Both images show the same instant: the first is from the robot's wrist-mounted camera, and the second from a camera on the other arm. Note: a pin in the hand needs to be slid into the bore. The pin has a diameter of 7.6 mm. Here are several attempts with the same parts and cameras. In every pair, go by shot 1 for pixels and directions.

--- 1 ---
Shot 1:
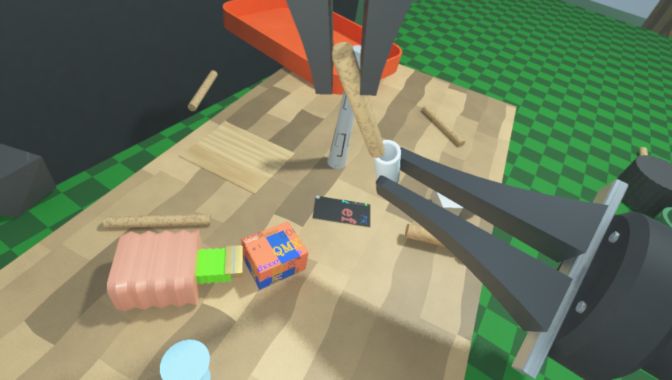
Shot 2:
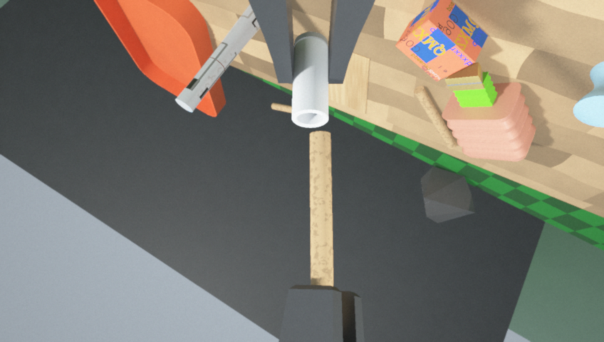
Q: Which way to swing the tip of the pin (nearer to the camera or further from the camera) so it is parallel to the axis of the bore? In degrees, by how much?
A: 4° further

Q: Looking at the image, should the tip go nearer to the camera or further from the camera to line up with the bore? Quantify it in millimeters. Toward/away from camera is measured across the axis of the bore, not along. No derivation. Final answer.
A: 1.4 mm further

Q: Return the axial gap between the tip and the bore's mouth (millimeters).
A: 4.3

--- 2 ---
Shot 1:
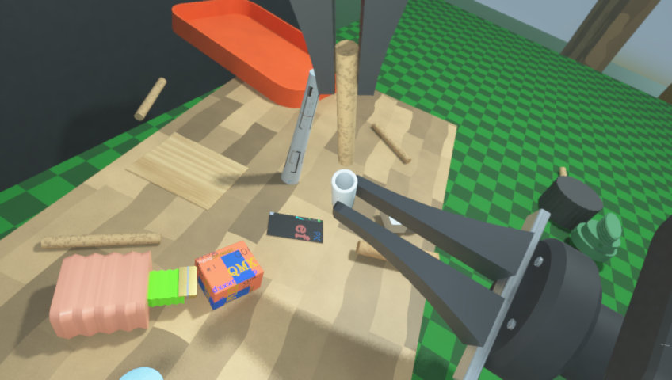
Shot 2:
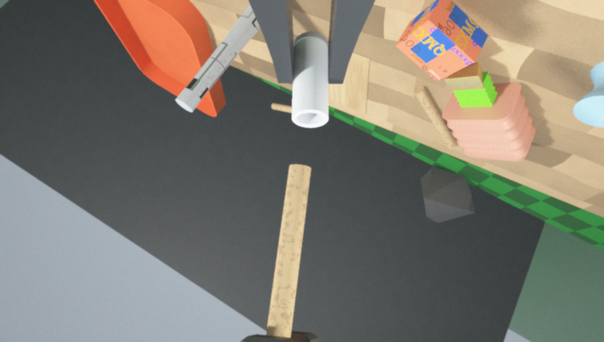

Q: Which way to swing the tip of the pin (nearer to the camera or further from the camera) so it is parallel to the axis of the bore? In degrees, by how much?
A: 8° further

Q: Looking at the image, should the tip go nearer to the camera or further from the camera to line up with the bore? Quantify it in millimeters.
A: 3.6 mm nearer

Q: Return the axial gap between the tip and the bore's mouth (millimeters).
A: 17.7

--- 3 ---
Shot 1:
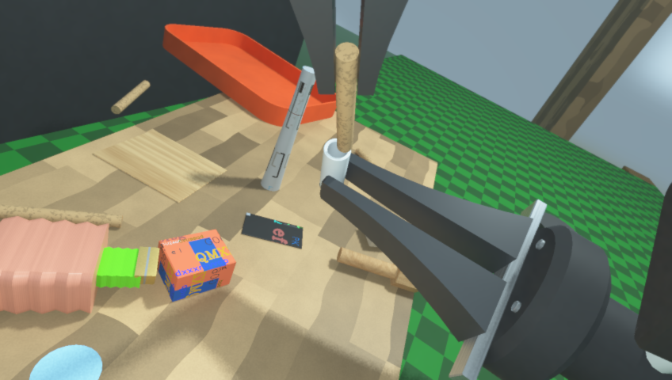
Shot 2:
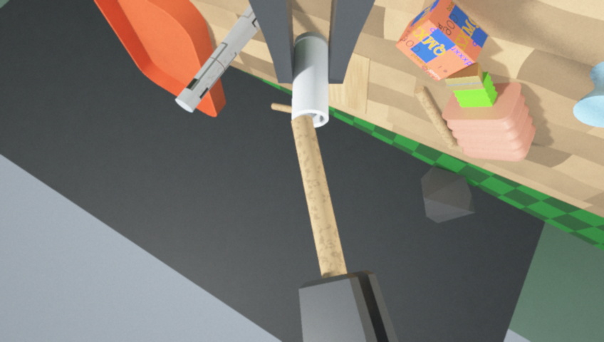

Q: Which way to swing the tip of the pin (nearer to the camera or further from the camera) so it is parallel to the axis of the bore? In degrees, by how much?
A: 11° nearer

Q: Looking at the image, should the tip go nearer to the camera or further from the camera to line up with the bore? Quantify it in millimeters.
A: 1.7 mm nearer

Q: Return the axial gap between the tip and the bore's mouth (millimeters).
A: 1.3

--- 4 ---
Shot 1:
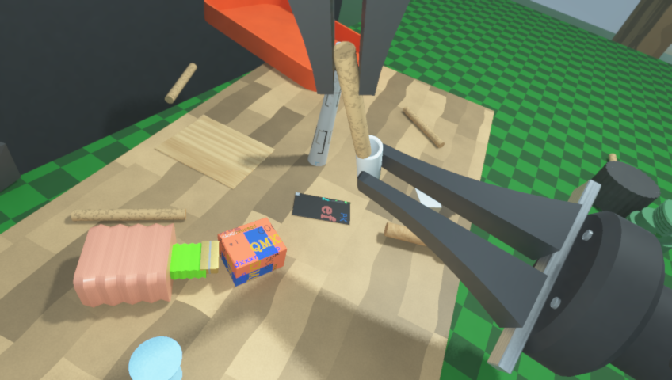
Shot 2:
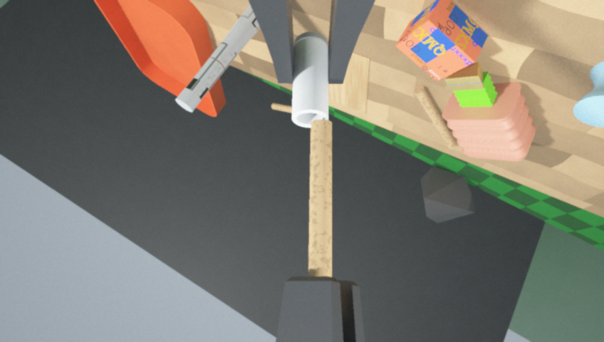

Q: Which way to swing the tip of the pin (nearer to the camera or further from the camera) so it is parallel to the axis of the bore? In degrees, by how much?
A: 4° further

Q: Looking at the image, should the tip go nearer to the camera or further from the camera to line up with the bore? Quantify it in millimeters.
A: 3.1 mm further

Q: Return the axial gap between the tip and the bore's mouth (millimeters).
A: 1.1
